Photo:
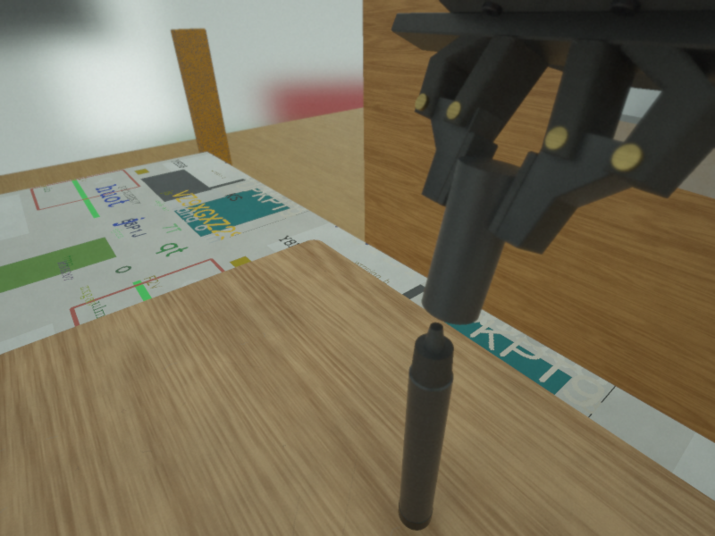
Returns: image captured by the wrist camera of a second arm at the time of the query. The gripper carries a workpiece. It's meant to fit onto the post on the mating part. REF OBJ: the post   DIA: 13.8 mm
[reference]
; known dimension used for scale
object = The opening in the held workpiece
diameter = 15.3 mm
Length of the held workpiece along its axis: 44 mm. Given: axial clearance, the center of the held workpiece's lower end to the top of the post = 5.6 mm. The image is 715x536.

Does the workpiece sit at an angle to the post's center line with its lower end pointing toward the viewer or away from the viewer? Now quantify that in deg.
7° toward

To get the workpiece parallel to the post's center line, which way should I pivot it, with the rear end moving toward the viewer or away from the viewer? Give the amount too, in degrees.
7° toward

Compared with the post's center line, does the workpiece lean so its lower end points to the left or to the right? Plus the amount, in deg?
8° left

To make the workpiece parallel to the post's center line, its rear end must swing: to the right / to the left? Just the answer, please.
Left

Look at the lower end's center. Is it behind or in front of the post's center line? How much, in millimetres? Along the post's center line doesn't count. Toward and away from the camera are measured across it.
3.1 mm behind

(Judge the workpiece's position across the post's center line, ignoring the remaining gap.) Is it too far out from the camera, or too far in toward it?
Too far out from the camera, 3.1 mm.

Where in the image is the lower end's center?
[449, 307]

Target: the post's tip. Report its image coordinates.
[436, 326]

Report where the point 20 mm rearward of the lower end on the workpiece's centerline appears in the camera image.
[467, 249]

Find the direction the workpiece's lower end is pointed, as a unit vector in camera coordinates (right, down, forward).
[-0.14, 0.87, 0.47]

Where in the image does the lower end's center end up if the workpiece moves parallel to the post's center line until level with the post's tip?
[448, 321]

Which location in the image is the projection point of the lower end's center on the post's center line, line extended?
[438, 312]

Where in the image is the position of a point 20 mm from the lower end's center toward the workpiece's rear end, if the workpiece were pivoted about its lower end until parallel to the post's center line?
[457, 251]
